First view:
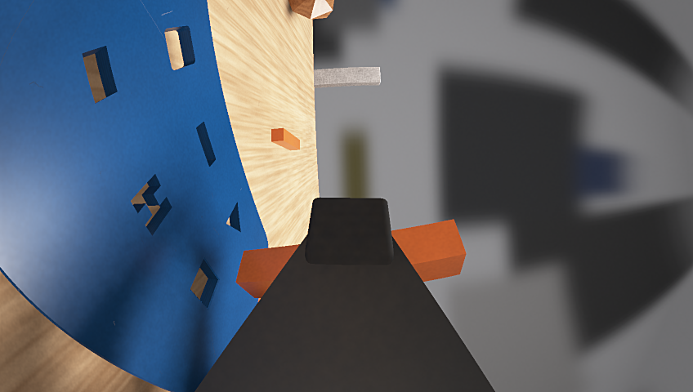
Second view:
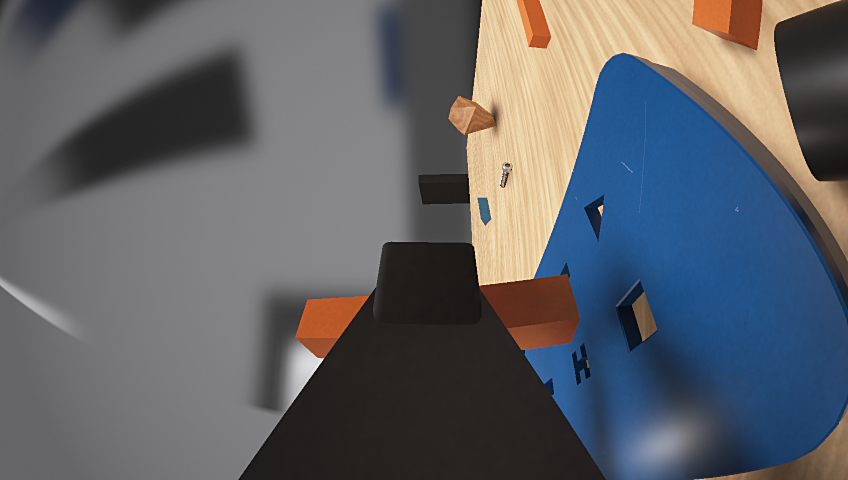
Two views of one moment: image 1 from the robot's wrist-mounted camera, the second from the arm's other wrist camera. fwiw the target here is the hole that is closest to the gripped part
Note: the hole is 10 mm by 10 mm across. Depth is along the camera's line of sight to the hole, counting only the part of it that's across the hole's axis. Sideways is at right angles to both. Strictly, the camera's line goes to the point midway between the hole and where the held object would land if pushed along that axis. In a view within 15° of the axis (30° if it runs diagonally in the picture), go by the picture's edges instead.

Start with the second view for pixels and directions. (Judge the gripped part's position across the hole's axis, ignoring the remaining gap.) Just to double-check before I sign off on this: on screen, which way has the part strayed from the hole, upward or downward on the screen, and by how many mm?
Upward, 2.9 mm
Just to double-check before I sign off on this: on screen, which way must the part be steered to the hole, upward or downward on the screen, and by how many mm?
Downward, 2.9 mm
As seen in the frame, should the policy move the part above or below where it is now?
Below
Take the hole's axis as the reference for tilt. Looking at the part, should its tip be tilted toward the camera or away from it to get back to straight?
away
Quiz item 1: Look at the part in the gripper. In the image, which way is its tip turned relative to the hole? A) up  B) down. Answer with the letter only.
A
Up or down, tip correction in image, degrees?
Down 4°
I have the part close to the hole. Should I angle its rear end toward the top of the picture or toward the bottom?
Top
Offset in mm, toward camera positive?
-2.5 mm
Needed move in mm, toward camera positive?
2.5 mm
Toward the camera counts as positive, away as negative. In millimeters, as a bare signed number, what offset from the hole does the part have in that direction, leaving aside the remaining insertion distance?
-2.5
